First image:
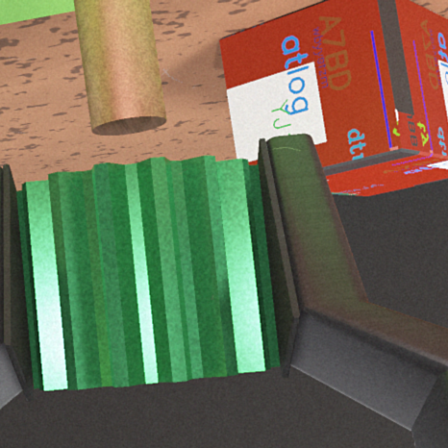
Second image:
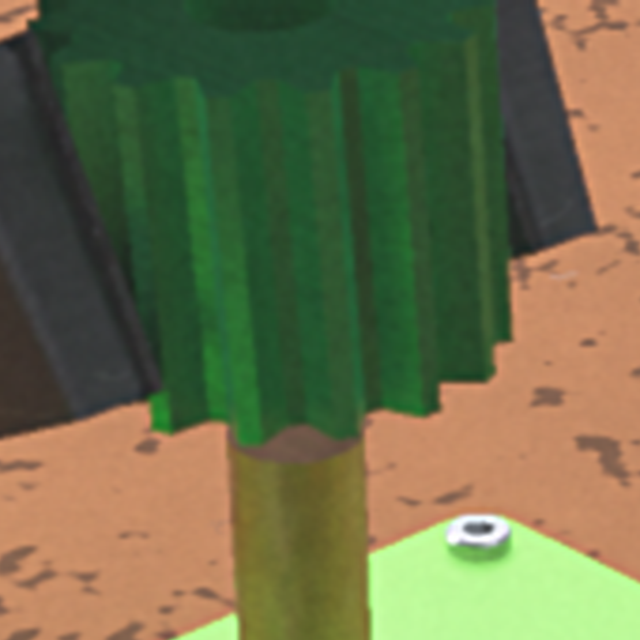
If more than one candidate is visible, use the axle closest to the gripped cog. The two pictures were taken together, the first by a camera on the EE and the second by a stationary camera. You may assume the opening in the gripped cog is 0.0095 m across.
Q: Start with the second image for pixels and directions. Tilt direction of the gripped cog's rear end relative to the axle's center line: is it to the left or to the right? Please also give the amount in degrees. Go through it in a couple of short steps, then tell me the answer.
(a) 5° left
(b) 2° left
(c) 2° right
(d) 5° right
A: Leading end at (291, 340)
20 mm back along its center line: (266, 54)
If it were straight, that would be at (277, 51)
The difference has a component of 11.7 px to the left
At about 16.07 px/mm, that's 11.7 / 16.07 = 0.7 mm
Its rear end leans asin(0.7 / 20) = 2° that way, so its leading end points to the right
=> b

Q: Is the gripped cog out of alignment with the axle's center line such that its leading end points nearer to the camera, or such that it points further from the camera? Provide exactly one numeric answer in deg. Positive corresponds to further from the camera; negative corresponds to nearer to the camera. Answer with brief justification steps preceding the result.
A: Leading end at (291, 340)
20 mm back along its center line: (266, 54)
If it were straight, that would be at (277, 51)
The difference has a component of 2.8 px nearer to the camera
At about 5.99 px/mm, that's 2.8 / 5.99 = 0.5 mm
Its rear end leans asin(0.5 / 20) = 1° that way, so its leading end points further from the camera
=> 1

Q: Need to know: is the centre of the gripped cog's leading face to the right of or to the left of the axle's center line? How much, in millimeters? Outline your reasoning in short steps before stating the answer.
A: Leading end at (291, 340), axle at (295, 431)
Gap along the axis ≈ 6.7 mm
Pushed straight on, it lands at (296, 432)
Its miss has a component of 1.0 px to the right
Scale that way ≈ 15.23 px/mm
Offset = 1.0 / 15.23 = 0.1 mm
=> Right, 0.1 mm
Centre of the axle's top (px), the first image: (129, 126)
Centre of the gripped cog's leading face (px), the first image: (137, 180)
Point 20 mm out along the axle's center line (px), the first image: (152, 290)
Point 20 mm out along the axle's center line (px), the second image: (281, 150)
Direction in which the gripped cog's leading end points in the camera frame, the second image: [-0.01, 0.82, 0.57]
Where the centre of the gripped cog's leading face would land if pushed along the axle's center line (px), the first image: (129, 126)
